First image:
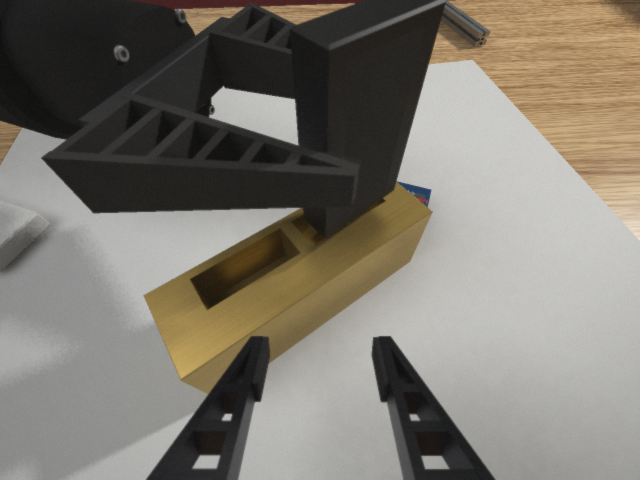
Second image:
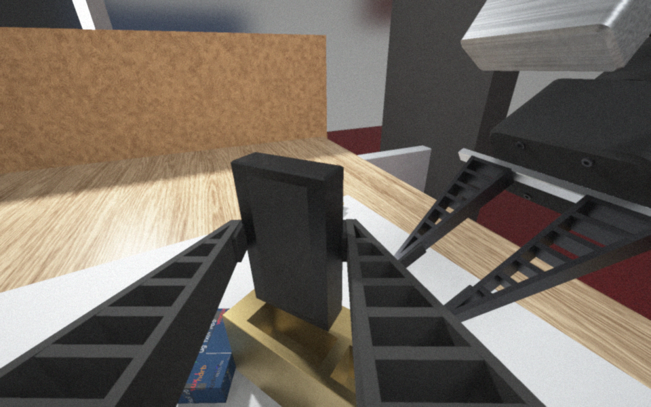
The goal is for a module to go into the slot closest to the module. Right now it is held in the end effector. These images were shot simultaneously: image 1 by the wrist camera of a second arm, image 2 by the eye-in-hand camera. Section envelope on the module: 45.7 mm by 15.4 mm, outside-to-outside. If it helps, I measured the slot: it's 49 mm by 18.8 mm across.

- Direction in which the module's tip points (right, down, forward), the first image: [0.00, 0.57, 0.82]
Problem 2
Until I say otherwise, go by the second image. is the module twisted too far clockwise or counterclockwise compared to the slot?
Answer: counterclockwise
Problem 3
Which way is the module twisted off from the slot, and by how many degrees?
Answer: Counterclockwise, 5°
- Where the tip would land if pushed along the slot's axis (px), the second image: [299, 319]
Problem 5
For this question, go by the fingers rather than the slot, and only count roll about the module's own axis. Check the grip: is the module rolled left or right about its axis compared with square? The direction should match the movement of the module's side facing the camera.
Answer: Left
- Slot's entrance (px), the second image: [290, 329]
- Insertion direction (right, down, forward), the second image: [0.01, 0.89, 0.46]
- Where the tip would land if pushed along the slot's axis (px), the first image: [348, 220]
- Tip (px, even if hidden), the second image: [298, 304]
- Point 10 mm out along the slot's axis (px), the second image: [289, 316]
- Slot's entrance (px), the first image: [339, 211]
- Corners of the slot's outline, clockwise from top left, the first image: [291, 221], [363, 181], [386, 200], [312, 246]
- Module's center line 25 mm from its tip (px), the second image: [294, 268]
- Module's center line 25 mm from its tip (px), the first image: [354, 165]
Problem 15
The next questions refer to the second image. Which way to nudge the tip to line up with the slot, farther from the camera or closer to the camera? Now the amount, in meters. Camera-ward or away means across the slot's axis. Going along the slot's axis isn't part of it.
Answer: 0.0054 m closer
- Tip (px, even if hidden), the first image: [350, 205]
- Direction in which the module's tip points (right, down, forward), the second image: [0.02, 0.89, 0.46]
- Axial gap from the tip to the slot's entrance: 0.0118 m
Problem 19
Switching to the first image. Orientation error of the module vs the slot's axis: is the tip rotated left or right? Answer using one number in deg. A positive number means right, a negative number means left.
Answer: 0
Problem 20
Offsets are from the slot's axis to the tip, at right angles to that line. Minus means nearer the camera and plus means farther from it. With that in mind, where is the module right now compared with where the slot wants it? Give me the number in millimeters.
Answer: -5.5 mm
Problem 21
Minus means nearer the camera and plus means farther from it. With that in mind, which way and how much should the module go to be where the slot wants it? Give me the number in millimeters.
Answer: +5.5 mm
